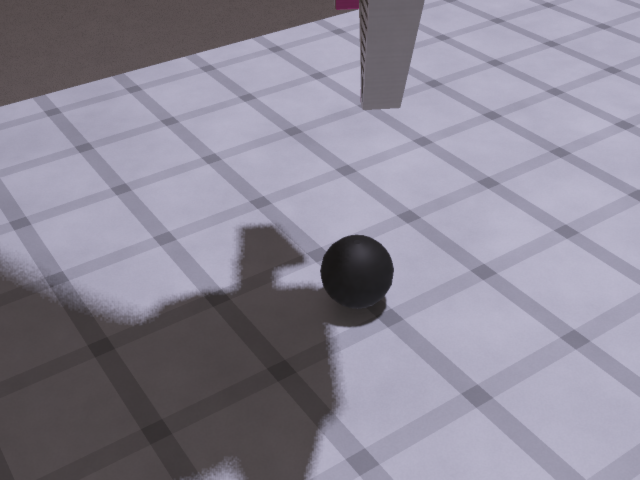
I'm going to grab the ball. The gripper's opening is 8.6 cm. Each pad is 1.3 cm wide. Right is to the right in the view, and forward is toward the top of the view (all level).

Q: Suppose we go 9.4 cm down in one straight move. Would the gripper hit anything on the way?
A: No
